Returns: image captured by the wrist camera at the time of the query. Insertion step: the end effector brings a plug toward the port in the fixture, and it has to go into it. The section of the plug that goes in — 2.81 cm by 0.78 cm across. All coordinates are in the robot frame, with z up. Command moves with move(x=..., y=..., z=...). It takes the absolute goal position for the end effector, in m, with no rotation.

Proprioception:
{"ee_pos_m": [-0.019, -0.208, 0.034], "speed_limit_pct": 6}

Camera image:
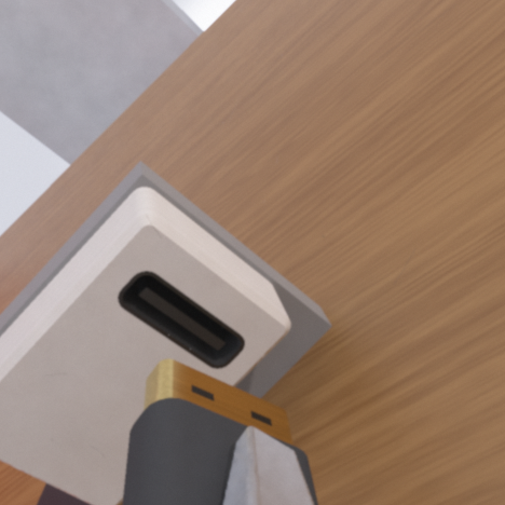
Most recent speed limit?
6%
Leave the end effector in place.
move(x=-0.019, y=-0.208, z=0.034)
